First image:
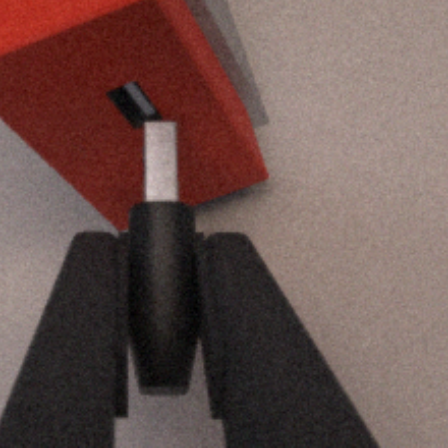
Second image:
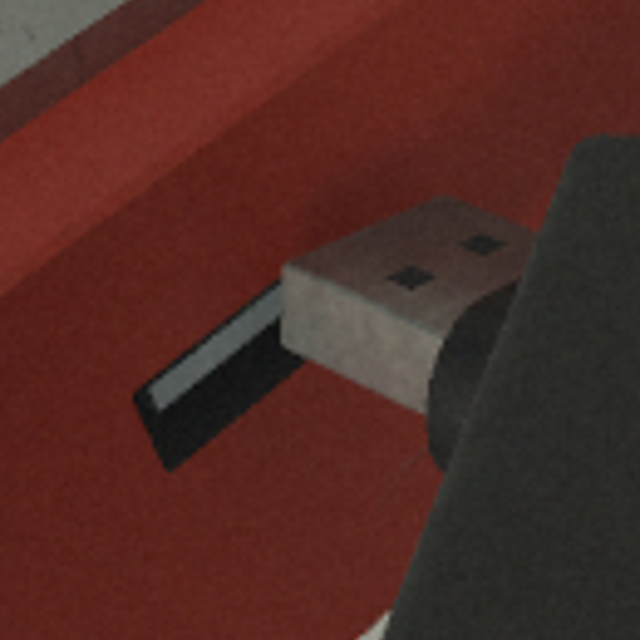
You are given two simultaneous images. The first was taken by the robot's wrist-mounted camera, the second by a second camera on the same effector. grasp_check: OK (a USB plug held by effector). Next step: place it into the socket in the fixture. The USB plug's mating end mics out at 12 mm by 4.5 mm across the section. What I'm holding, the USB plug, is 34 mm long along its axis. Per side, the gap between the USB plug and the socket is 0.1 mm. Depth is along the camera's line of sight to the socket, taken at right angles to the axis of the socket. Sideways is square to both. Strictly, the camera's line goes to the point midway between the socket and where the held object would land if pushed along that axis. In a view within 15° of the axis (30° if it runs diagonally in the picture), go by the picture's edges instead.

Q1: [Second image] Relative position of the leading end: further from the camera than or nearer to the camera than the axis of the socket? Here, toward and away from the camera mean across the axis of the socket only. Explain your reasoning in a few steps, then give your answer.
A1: The second image: leading end at (363, 266), socket at (244, 359)
The first image: leading end at (158, 135), socket at (135, 106)
Let g be the gap along the axis, d the offset away from the second image's camera, and s the offset downward in the second image
s ≈ -6.1 mm
In the second image it looks 4.1 mm out along the axis: 0.58 g + 0.81 d + 0.03 s = 4.1
In the first image it looks 4.9 mm out along the axis: 0.86 g + 0.41 d - 0.31 s = 4.9
Solving: g = 1.5 mm, d = 4.2 mm
Final answer: further
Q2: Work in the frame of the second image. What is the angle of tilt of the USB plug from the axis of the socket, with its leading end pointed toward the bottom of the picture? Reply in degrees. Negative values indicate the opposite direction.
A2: -5
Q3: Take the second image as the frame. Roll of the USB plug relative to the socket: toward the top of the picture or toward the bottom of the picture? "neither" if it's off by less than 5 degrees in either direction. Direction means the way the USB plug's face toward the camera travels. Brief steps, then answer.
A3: Across its leading end, its midline runs from (361, 307) to (364, 224)
Matched to the socket, that would run from (372, 300) to (354, 231)
So it's rolled about 20° toward the top of the picture
Final answer: up
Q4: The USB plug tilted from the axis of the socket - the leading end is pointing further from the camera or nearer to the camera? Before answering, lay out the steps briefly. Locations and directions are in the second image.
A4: If it were straight, the USB plug would be seen about 37° from end-on
It's seen about 52° from end-on
Its rear end leans 52 - 37 = 15° further from the camera, so its leading end points nearer to the camera
Final answer: nearer
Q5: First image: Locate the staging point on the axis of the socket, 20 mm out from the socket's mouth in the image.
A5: (167, 238)
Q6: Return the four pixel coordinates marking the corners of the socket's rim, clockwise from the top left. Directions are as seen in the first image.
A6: (104, 92), (135, 80), (164, 118), (134, 130)
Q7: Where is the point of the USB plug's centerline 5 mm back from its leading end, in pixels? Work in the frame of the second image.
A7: (435, 298)
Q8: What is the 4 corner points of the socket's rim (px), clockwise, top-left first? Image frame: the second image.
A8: (129, 395), (317, 247), (351, 325), (167, 476)
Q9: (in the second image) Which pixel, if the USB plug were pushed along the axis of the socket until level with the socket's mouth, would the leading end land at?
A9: (346, 261)
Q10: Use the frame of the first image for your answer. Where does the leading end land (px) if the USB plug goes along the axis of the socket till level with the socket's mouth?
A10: (156, 126)
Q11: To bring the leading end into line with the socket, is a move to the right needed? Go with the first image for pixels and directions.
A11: no
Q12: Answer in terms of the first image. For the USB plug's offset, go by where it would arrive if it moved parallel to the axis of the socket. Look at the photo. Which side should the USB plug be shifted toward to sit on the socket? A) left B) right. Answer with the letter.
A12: A
